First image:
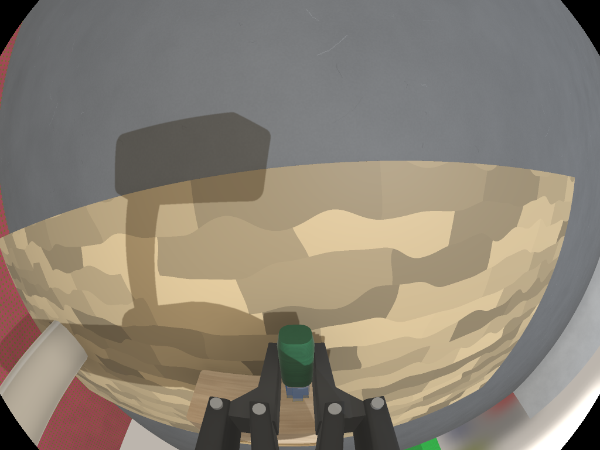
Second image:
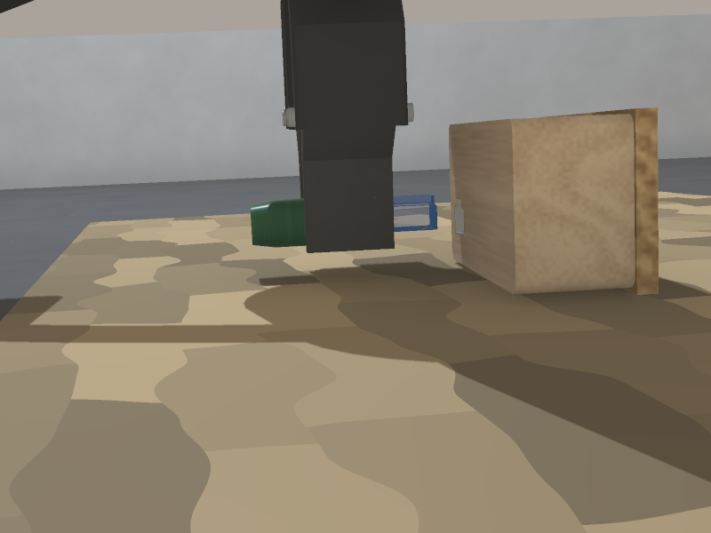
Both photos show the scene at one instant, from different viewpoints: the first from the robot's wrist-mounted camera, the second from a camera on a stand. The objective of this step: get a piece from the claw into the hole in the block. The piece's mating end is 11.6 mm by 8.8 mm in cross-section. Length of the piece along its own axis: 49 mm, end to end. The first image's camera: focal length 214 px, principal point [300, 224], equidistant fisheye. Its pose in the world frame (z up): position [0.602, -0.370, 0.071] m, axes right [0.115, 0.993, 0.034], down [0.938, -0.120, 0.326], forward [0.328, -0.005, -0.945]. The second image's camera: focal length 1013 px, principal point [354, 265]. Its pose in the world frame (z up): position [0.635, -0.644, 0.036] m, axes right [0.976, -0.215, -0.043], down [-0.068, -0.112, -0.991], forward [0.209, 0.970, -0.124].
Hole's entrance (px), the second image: [459, 220]
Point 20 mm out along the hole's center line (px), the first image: [297, 376]
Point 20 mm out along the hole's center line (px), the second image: [386, 224]
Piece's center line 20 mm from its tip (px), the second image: [359, 219]
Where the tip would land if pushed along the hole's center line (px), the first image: [297, 395]
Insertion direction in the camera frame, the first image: [-0.01, 0.95, 0.33]
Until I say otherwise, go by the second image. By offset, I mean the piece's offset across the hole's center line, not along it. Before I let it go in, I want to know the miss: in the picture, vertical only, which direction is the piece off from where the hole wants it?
Up
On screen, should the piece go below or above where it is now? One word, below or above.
below
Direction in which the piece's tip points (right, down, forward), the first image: [0.01, 0.95, 0.33]
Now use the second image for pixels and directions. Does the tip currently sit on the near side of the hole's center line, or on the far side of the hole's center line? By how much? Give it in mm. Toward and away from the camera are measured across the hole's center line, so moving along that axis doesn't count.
0 mm
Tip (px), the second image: [433, 215]
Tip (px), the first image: [297, 390]
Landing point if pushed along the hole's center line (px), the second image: [459, 213]
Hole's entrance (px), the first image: [297, 393]
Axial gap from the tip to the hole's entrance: 7 mm
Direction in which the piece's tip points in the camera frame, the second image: [0.99, -0.06, 0.11]
